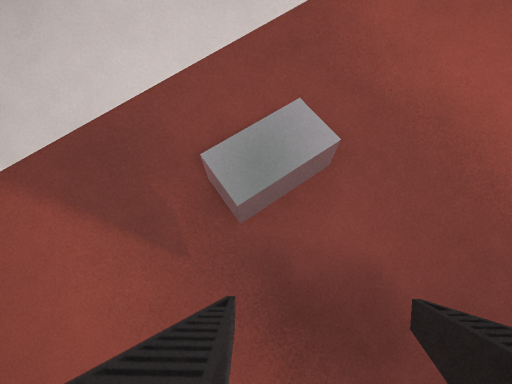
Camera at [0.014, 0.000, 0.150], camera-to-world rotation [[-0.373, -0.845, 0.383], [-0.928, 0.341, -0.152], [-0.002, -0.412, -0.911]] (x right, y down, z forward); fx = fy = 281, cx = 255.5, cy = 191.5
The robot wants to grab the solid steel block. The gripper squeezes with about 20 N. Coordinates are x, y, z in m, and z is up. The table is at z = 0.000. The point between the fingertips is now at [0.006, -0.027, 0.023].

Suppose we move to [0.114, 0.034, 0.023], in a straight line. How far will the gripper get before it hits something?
About 0.079 m

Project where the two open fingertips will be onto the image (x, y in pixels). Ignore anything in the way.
[57, 153] and [194, 154]

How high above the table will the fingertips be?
0.023 m
